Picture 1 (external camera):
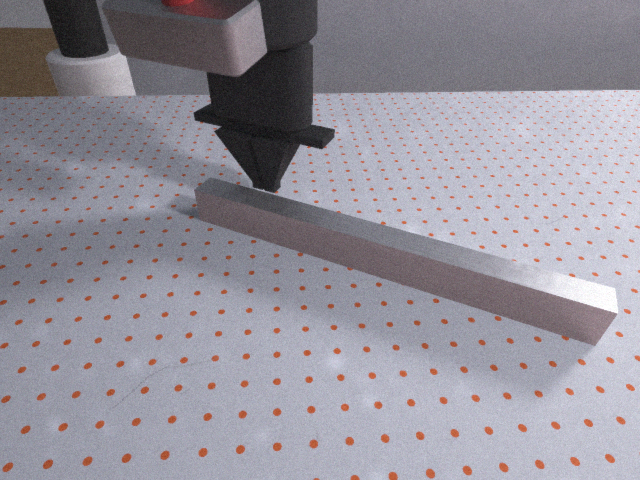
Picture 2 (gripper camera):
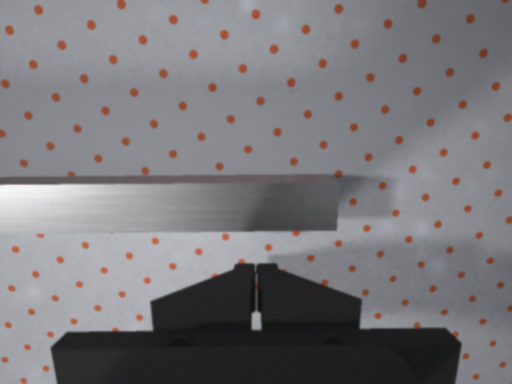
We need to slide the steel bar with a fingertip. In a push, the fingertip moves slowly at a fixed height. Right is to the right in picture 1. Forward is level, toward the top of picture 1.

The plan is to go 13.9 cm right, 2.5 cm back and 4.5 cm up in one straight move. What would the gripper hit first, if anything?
Nothing
